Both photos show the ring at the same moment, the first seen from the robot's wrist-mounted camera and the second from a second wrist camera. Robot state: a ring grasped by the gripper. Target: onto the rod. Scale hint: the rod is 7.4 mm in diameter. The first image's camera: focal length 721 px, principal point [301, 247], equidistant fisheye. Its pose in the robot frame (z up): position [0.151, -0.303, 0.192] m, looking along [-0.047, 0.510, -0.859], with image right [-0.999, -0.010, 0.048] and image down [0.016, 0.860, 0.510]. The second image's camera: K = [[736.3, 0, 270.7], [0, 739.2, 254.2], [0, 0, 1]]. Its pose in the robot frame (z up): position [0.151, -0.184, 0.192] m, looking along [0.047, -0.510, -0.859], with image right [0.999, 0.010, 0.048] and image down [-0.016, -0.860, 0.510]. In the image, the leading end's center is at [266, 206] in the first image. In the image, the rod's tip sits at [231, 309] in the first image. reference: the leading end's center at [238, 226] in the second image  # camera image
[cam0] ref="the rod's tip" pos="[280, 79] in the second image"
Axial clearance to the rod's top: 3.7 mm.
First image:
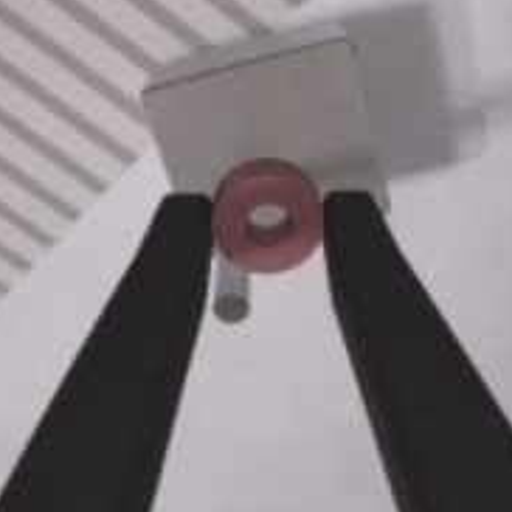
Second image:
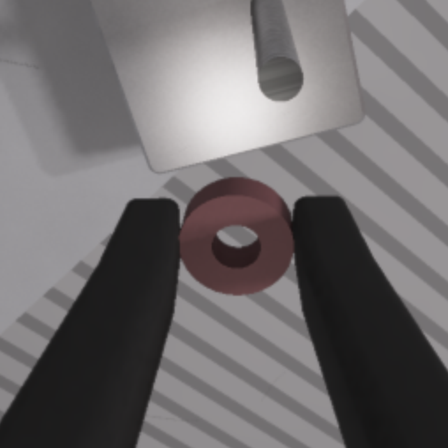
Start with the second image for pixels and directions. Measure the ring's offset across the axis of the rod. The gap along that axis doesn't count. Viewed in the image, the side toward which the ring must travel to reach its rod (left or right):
Right
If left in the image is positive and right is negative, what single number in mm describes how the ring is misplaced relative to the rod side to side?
+9.1 mm
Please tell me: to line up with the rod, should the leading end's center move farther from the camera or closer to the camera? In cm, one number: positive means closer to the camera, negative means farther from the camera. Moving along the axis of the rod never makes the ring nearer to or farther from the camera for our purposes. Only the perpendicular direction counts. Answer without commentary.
2.39
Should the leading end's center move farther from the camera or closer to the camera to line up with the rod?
Closer
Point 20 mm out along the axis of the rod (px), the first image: [227, 375]
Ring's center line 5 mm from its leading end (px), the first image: [267, 219]
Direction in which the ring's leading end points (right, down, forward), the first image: [-0.10, -0.51, 0.85]
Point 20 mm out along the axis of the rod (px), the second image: [289, 124]
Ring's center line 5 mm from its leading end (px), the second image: [236, 240]
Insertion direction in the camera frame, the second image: [-0.05, -0.51, 0.86]
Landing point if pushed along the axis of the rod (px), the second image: [237, 216]
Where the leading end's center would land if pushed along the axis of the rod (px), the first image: [265, 196]
